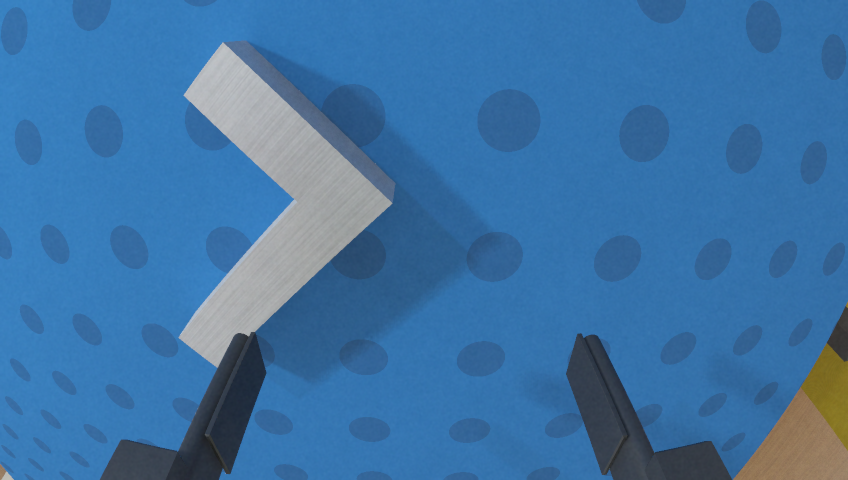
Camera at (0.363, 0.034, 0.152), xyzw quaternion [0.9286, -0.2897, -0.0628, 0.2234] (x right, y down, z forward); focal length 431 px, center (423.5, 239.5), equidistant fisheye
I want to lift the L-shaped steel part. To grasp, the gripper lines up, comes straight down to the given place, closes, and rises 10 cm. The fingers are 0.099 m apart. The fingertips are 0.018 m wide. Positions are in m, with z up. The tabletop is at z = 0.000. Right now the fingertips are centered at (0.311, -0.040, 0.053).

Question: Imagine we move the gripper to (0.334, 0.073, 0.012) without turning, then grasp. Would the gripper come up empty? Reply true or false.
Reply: true

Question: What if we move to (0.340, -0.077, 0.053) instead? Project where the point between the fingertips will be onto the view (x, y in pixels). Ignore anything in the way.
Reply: (549, 384)
